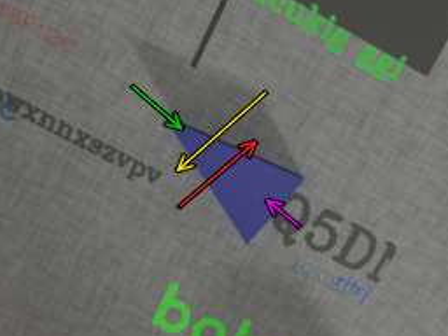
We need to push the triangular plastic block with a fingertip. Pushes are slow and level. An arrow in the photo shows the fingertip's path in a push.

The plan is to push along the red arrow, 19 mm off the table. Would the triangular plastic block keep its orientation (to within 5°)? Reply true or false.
false
